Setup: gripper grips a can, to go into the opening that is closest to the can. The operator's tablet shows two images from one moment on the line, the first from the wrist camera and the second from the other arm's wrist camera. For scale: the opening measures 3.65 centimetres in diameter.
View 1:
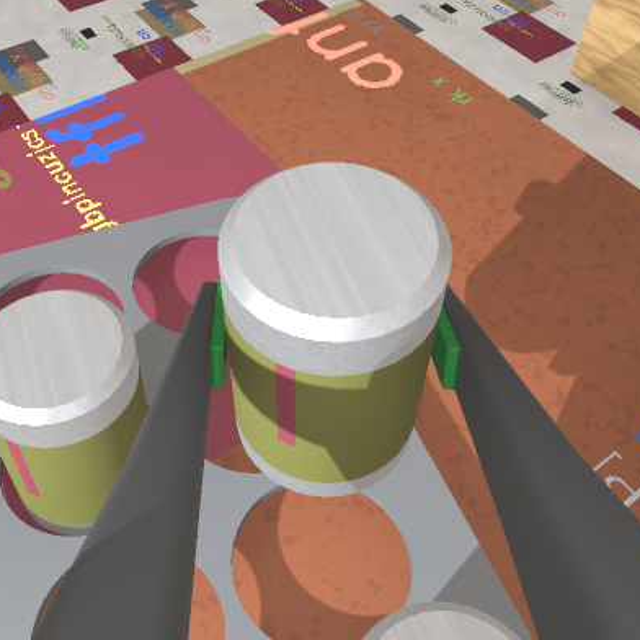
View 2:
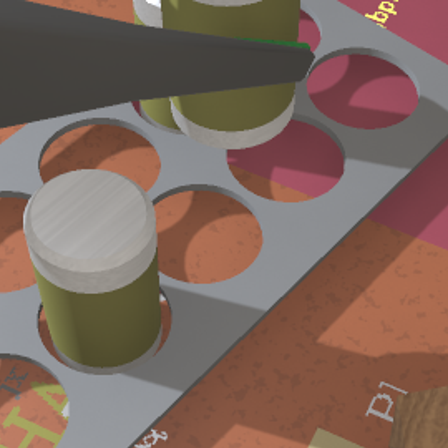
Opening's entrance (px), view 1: (321, 559)
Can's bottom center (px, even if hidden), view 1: (324, 417)
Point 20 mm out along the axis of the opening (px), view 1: (327, 516)
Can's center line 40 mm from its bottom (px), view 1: (332, 277)
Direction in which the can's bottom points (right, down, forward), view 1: [0.01, 0.64, 0.77]
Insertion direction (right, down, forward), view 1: [-0.02, 0.68, 0.73]
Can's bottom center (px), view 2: (232, 110)
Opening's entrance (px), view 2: (200, 232)
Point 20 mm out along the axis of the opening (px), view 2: (201, 181)
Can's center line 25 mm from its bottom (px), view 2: (230, 19)
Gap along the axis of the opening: 39 mm
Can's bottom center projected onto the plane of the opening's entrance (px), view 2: (226, 217)
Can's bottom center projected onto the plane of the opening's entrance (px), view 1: (313, 515)

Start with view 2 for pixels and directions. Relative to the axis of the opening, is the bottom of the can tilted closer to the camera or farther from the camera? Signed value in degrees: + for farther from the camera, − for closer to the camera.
0

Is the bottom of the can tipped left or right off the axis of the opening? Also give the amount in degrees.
Right, 3 degrees

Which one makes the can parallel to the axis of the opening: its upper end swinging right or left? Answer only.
Right

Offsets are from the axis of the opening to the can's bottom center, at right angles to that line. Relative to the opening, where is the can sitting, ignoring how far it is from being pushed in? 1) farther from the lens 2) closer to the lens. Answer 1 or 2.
1

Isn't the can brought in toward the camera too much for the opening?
No

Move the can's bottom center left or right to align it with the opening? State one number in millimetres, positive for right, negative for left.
-7

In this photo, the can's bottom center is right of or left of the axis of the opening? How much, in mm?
Right, 7 mm
